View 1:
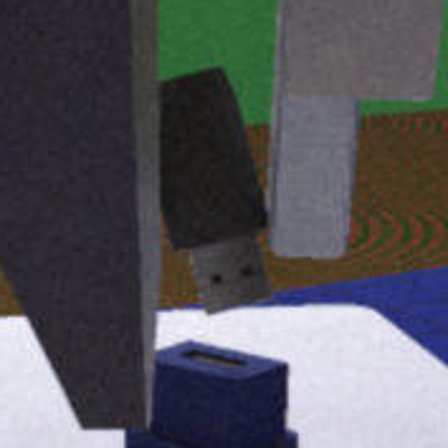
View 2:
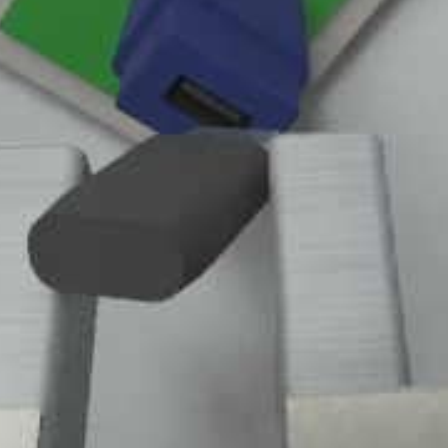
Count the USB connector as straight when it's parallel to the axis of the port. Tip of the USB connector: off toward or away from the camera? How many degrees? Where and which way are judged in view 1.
Toward, 14°
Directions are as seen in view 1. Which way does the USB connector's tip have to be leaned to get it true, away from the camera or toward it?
Away
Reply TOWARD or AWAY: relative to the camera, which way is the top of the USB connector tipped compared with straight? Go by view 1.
AWAY
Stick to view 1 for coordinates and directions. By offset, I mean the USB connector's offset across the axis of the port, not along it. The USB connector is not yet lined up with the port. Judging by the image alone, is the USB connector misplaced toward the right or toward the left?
Toward the right
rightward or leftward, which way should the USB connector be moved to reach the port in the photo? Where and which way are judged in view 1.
leftward
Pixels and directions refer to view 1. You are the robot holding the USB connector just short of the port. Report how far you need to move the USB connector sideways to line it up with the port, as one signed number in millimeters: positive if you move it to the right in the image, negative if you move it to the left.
-4 mm
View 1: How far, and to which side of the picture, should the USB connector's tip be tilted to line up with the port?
17° to the left
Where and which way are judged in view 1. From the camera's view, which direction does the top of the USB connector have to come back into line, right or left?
Right
